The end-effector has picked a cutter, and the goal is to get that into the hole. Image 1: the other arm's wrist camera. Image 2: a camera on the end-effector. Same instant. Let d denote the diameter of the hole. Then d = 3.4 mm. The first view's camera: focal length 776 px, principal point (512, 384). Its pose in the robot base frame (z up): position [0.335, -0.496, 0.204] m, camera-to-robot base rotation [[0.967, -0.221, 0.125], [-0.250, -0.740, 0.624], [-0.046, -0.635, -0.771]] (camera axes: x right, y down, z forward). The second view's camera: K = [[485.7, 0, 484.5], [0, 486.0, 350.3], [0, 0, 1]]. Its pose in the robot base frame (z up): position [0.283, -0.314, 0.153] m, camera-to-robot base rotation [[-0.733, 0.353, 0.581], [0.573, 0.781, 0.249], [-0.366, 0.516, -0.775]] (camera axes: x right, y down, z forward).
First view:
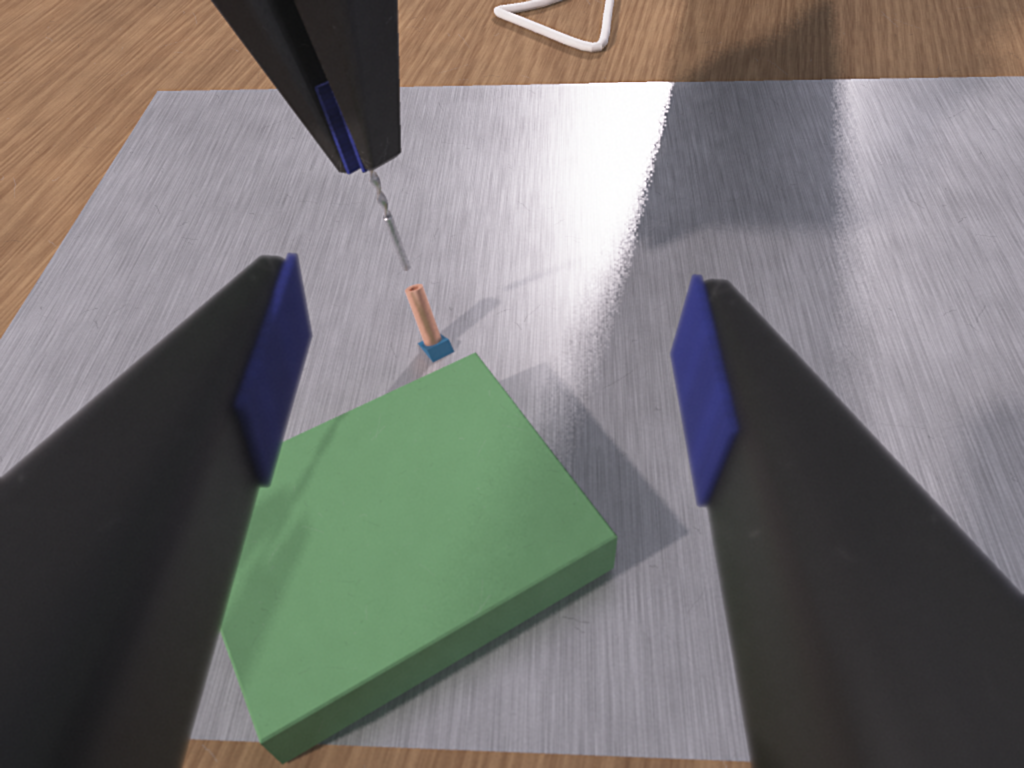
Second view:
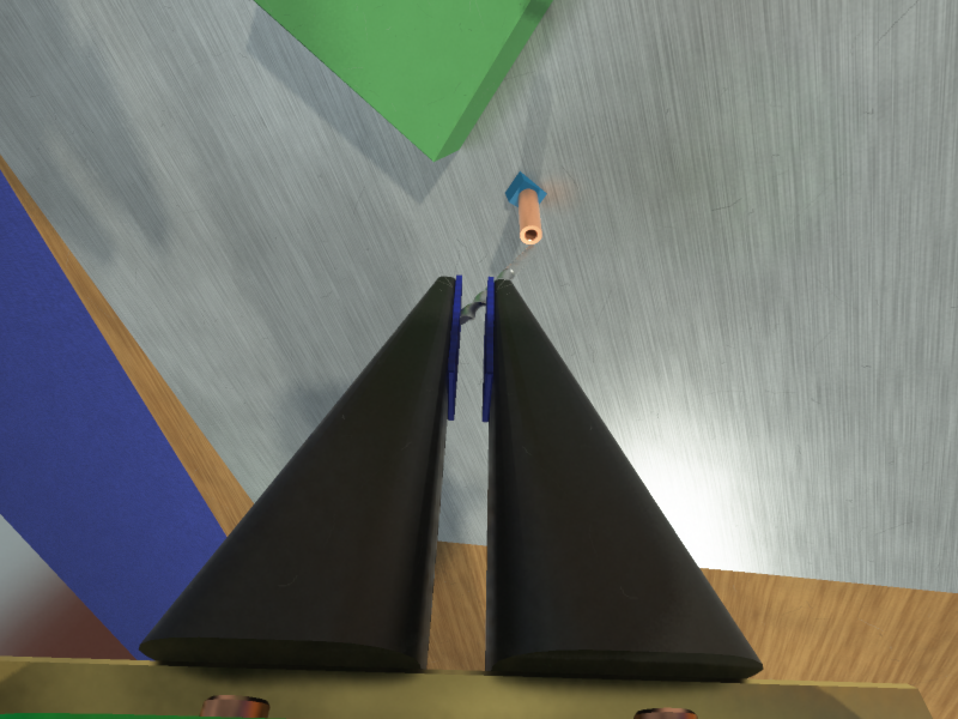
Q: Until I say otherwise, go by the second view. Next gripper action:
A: Tilt the cutter's tail end 15° right and 23° away from the camera, pivoting on its leading end. Then guide it straight in.

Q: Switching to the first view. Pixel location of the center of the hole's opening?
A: (413, 288)

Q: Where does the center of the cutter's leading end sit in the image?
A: (406, 268)

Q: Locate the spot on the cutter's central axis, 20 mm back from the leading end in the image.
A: (391, 225)

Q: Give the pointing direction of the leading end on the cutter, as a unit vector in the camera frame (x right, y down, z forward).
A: [0.13, 0.55, 0.82]

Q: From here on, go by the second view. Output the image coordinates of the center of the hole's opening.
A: (531, 235)

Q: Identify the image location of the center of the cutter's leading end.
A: (532, 250)

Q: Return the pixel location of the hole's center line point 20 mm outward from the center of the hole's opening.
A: (534, 278)

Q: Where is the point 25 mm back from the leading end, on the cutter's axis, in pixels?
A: (506, 275)

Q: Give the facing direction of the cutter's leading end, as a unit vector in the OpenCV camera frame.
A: [0.32, -0.42, 0.85]

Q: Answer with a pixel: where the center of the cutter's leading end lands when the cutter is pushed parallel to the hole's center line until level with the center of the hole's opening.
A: (531, 235)

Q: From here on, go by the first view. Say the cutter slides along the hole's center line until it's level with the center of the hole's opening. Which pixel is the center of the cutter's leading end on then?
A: (413, 288)

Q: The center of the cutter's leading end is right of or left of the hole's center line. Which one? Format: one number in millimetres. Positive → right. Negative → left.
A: 0
